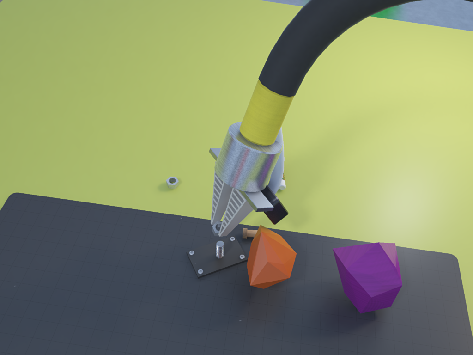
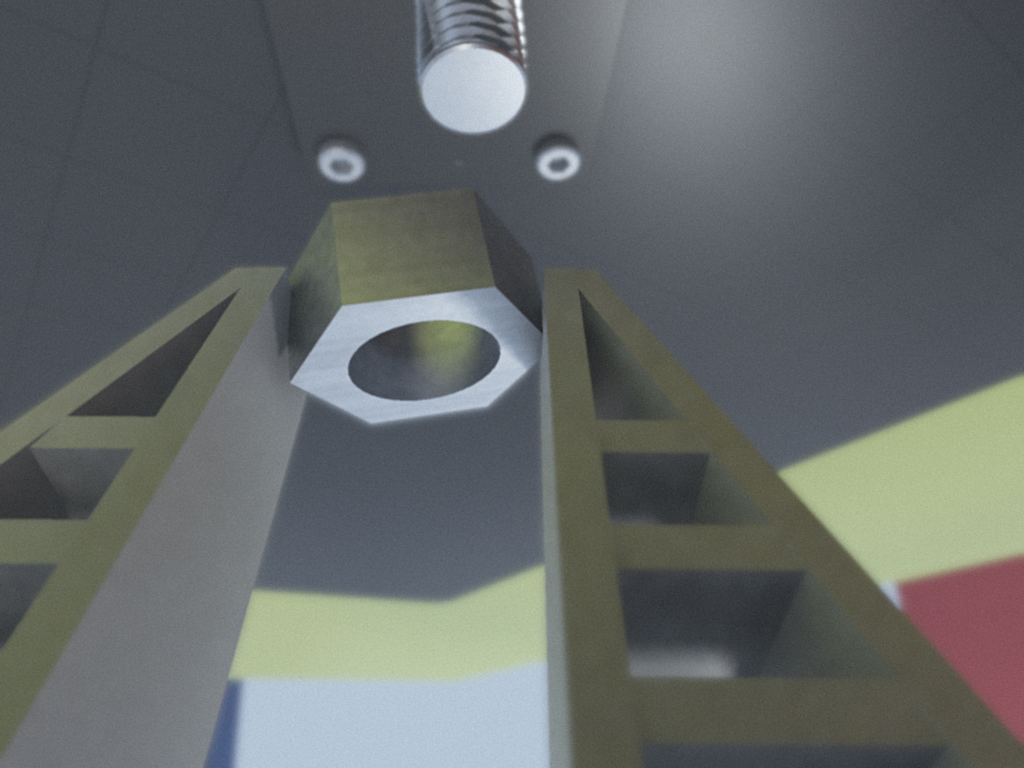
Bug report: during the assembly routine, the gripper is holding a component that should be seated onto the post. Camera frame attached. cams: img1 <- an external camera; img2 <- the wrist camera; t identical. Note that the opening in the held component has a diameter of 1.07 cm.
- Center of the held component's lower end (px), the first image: [219, 230]
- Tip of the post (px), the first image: [220, 243]
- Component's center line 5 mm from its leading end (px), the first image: [219, 228]
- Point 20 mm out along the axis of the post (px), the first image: [220, 234]
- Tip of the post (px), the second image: [473, 93]
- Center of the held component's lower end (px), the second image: [409, 267]
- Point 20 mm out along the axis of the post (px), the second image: [486, 276]
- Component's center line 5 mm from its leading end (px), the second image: [418, 322]
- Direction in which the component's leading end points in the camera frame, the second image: [-0.19, -0.86, 0.47]
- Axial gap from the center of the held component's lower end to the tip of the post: 19.3 mm
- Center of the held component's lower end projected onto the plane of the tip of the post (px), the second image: [408, 89]
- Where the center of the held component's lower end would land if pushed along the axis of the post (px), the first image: [218, 240]

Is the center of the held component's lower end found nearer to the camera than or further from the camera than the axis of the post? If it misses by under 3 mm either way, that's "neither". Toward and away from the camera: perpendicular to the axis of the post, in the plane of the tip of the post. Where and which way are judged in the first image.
Further

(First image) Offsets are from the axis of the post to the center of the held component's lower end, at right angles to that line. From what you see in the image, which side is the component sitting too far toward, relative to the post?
The left

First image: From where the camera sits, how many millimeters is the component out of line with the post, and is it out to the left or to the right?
2.1 mm, to the left

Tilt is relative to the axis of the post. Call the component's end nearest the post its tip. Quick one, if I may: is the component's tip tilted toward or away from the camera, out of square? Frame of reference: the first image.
Away

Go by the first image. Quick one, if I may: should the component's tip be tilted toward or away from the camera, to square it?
Toward
